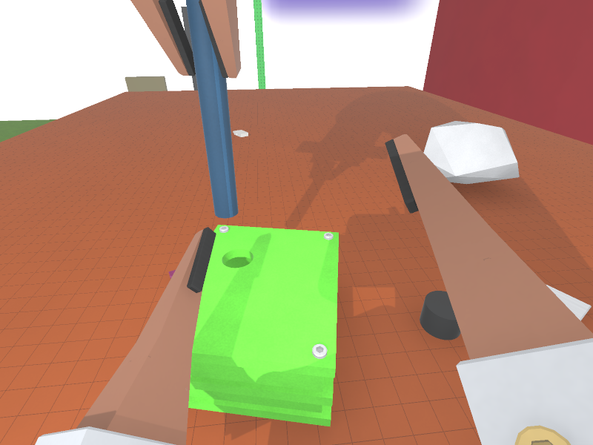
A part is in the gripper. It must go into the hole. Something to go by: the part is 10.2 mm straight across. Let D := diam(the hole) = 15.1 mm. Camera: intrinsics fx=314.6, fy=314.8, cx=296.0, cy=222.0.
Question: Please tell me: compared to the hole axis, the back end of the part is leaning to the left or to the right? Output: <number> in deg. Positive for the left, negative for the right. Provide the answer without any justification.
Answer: -1
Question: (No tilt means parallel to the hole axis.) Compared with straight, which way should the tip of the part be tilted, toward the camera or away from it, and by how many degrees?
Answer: Toward the camera, 2°
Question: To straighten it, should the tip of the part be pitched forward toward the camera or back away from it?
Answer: The tip should be pitched forward toward the camera.
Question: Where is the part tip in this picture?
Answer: [226, 212]
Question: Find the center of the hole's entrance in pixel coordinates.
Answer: [237, 258]
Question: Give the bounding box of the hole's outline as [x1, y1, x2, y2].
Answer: [221, 249, 253, 267]
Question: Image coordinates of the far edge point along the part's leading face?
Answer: [226, 206]
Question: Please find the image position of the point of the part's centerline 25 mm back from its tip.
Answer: [220, 157]
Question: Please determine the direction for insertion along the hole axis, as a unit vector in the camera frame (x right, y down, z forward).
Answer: [0.00, 0.86, 0.51]
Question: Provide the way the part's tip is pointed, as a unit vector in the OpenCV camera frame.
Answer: [-0.02, 0.85, 0.53]
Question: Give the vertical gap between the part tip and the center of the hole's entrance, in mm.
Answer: 26
